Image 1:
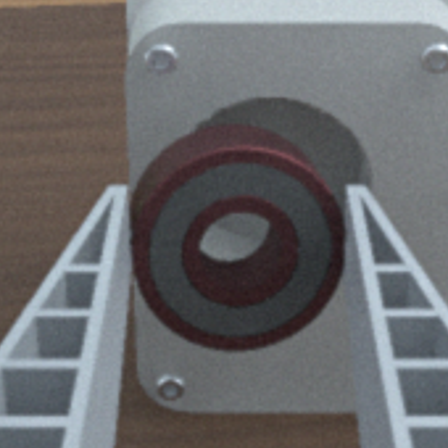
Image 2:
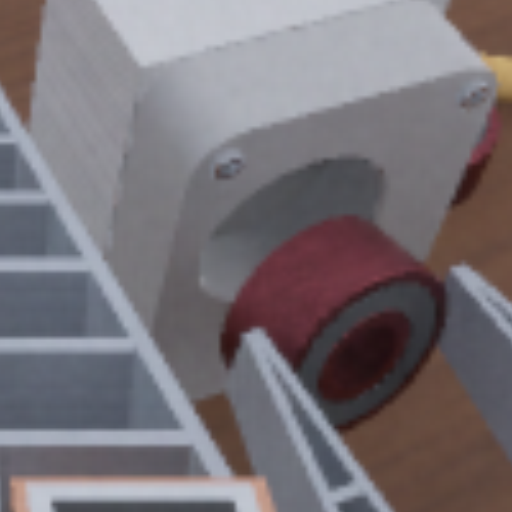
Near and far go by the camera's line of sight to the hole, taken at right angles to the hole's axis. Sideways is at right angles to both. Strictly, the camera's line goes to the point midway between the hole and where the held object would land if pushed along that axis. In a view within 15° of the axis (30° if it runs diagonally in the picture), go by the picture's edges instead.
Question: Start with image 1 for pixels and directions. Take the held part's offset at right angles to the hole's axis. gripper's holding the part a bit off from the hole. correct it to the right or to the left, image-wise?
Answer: to the right
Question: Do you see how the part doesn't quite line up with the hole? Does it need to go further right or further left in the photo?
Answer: It needs to go further right.
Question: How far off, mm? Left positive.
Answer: 6.1 mm
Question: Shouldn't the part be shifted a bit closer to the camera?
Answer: No
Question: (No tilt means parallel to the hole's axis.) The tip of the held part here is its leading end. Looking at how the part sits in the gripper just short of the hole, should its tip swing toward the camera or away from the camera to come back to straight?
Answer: Its tip should swing 10° toward the camera.
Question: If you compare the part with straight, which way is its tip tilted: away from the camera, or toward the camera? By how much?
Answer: Away from the camera, 10 degrees
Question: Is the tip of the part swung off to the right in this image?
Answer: No.
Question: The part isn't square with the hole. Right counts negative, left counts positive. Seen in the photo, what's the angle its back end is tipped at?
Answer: -7°
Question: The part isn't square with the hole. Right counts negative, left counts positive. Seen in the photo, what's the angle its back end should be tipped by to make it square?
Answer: 7°
